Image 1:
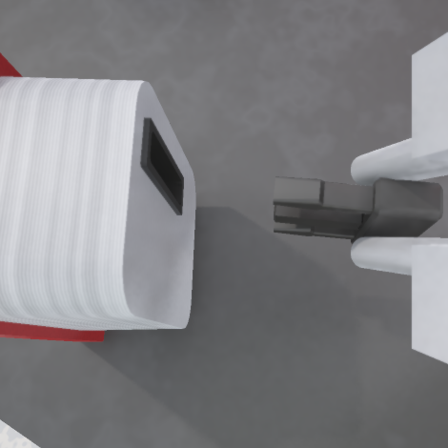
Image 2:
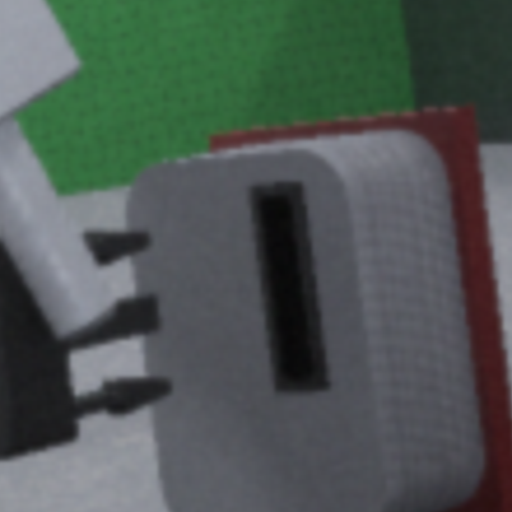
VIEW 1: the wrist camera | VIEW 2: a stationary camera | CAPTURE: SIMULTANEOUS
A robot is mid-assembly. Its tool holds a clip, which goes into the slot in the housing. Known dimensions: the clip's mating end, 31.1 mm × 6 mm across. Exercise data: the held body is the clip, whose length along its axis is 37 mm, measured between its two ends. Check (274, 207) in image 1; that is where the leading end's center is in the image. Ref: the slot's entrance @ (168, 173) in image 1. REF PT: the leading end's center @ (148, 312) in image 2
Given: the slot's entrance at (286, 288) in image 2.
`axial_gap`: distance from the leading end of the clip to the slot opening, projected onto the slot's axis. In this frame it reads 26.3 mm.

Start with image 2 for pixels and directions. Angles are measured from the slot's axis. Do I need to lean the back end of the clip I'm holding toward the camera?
Yes.
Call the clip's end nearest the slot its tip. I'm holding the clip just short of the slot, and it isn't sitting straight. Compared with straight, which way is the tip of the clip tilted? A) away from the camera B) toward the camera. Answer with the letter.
B
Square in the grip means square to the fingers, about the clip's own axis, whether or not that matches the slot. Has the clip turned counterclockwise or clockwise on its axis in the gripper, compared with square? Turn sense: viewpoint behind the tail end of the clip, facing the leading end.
clockwise
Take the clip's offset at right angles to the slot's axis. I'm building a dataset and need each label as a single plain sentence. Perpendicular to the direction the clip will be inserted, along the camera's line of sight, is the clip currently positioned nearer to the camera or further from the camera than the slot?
It is positioned further from the camera.
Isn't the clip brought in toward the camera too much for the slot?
No
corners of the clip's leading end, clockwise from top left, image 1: (275, 175), (275, 212), (273, 232), (273, 201)
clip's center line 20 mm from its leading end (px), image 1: (354, 215)
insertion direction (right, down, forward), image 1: [-1.00, 0.00, -0.09]
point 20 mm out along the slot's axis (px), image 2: (212, 305)
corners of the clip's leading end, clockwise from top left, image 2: (125, 231), (149, 229), (172, 394), (148, 395)
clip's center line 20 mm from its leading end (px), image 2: (60, 333)
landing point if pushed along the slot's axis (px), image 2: (247, 289)
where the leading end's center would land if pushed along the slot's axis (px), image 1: (166, 206)
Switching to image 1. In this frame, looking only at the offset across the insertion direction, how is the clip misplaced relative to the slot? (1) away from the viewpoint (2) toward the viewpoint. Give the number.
2
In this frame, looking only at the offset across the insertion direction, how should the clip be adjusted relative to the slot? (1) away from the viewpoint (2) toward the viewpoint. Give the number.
1
